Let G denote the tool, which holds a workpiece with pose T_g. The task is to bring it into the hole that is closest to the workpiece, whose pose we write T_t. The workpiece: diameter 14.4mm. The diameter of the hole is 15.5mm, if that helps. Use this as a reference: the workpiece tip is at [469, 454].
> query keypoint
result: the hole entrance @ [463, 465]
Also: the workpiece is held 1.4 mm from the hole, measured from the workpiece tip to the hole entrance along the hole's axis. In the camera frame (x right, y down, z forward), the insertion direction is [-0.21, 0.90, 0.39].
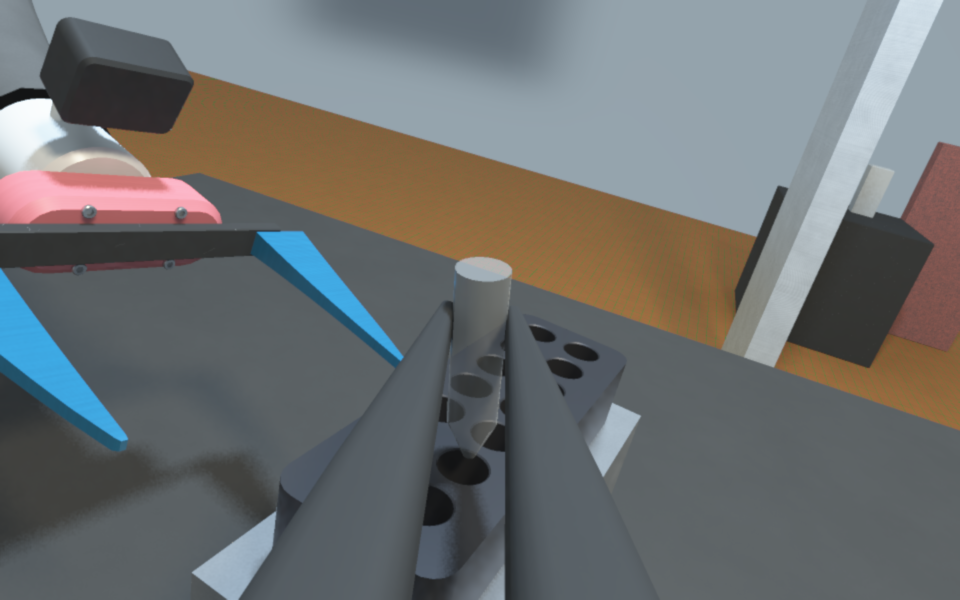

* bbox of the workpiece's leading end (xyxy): [463, 450, 475, 458]
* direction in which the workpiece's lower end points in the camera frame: [-0.07, 0.88, 0.47]
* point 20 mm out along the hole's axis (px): [478, 409]
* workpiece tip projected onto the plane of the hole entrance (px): [468, 458]
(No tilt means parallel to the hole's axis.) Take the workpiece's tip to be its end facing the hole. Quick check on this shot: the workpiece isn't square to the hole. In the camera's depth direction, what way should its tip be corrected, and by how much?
Toward the camera, 5°
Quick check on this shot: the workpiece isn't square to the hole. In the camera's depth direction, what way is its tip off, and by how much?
Away from the camera, 5°
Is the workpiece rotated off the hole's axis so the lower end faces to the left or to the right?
right
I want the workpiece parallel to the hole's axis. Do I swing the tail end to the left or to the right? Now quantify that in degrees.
right, 8°
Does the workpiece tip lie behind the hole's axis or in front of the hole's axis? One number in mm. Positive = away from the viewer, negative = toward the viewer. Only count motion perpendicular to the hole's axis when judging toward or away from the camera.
4.1
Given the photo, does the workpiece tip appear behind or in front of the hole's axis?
behind
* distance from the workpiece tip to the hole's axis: 4.2 mm
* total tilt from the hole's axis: 9°
